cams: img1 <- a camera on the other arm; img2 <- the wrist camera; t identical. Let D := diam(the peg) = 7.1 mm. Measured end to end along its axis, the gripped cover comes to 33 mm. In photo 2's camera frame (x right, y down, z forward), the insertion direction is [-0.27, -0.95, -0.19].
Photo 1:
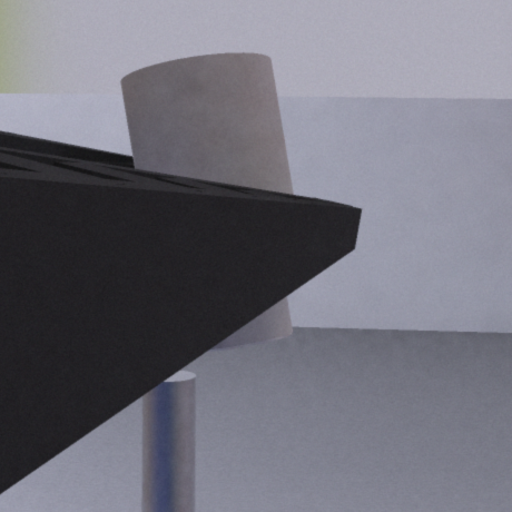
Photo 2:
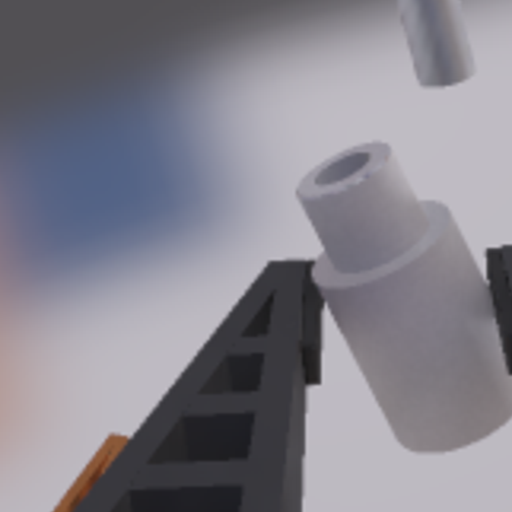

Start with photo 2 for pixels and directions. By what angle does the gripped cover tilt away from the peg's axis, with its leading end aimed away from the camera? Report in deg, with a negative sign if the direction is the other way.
2
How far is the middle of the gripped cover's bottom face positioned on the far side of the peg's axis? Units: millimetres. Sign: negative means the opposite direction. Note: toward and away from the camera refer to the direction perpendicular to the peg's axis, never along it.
-3
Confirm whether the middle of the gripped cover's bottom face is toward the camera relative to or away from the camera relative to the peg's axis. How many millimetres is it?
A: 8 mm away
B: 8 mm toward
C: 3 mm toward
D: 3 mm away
C
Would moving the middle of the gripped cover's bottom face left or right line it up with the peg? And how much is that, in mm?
15 mm right
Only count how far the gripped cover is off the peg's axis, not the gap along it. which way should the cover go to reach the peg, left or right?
right
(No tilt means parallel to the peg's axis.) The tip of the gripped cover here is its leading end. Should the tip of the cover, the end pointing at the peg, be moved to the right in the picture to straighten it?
Yes
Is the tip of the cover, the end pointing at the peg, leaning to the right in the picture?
No
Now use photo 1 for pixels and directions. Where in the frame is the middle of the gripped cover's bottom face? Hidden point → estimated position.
[241, 342]
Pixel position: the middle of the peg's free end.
[169, 375]
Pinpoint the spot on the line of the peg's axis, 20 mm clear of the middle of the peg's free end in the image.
[170, 225]
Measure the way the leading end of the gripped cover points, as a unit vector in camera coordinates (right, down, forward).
[0.16, 0.99, -0.01]
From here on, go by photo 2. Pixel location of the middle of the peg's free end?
[447, 76]
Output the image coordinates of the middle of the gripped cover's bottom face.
[342, 168]
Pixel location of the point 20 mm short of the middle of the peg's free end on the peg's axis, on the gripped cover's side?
[486, 227]
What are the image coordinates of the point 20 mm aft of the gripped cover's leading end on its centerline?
[415, 310]
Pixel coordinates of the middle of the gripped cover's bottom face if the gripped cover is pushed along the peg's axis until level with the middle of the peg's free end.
[328, 116]
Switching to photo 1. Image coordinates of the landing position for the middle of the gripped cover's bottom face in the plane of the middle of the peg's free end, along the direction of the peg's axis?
[240, 397]
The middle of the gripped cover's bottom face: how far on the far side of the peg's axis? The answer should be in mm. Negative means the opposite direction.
-12
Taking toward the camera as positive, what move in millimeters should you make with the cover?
-12 mm
